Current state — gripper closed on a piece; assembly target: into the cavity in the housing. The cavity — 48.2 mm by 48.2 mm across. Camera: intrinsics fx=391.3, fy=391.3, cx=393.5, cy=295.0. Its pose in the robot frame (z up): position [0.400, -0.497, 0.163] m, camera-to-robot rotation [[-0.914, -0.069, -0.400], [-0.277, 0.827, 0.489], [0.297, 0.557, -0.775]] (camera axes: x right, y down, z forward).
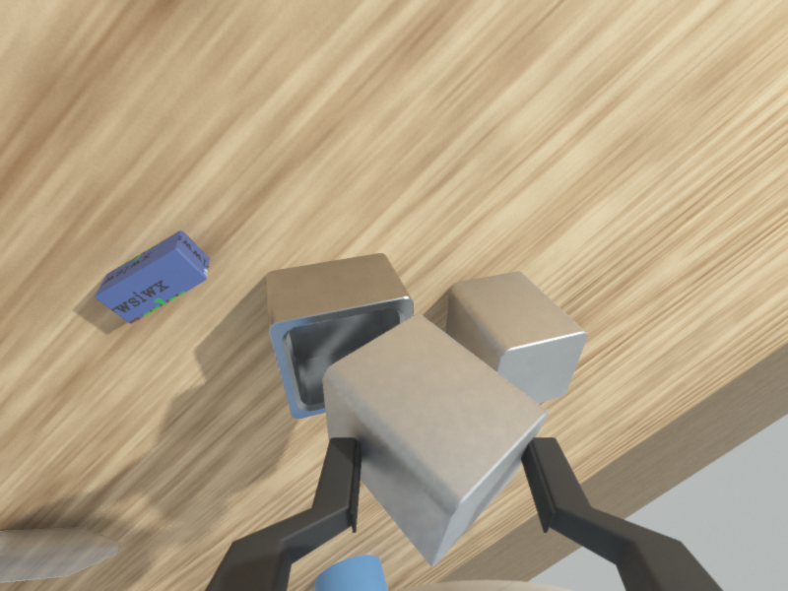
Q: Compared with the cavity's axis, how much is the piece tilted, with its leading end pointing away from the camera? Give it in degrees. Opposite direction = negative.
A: -10
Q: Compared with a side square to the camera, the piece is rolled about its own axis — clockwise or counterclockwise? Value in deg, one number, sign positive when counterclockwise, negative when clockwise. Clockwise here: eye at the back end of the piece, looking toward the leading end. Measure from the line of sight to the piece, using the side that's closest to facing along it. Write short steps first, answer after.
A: Across its leading end, its midline runs from (326, 410) to (416, 350)
Square to the camera, that would run from (333, 422) to (414, 336)
So it's rolled about 27° clockwise
Answer: -27
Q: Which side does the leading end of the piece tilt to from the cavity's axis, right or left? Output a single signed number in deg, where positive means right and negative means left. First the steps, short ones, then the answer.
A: Leading end at (374, 378)
50 mm back along its center line: (473, 474)
If it were straight, that would be at (418, 500)
The difference has a component of 63.4 px right
At about 3.21 px/mm, that's 63.4 / 3.21 = 19.8 mm
Its back end leans asin(19.8 / 50) = 23° that way, so its leading end points left
Answer: -23
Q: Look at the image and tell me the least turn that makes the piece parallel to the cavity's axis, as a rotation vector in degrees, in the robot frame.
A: [-2, 25, 0]
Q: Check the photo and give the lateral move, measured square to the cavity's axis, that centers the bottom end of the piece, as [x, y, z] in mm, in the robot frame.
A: [3.5, 10.5, 0.0]
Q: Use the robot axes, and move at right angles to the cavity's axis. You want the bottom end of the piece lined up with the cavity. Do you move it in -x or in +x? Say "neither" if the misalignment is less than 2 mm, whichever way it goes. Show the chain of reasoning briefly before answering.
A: Move right ≈ -7.8 mm, along [-0.89, -0.45, 0.00]
Move away from the camera ≈ 7.8 mm, along [-0.45, 0.89, 0.00]
x: -7.8 × -0.89 + 7.8 × -0.45 = 3.4 mm
Answer: +x
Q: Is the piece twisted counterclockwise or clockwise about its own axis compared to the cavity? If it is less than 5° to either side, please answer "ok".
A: ok
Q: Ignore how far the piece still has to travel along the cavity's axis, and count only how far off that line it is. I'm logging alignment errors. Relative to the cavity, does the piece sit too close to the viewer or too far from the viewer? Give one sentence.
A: It sits too close to the viewer.
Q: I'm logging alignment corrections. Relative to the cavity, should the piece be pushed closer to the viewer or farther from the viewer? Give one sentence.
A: It should be pushed farther from the viewer.
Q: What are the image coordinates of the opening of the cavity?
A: (349, 362)
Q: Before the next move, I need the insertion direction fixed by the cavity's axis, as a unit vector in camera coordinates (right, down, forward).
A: [-0.30, -0.56, 0.78]
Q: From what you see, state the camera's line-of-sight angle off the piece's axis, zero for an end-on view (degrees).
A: 63°
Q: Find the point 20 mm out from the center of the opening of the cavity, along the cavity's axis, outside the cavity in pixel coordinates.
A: (360, 396)
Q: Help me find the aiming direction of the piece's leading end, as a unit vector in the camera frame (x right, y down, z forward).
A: [-0.67, -0.51, 0.54]
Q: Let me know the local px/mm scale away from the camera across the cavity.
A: 1.6
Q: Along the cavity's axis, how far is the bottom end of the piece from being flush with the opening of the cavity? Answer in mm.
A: 20.4 mm
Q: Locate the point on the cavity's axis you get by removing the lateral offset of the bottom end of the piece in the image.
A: (360, 397)
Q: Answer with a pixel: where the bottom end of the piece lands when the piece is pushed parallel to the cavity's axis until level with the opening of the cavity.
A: (362, 344)
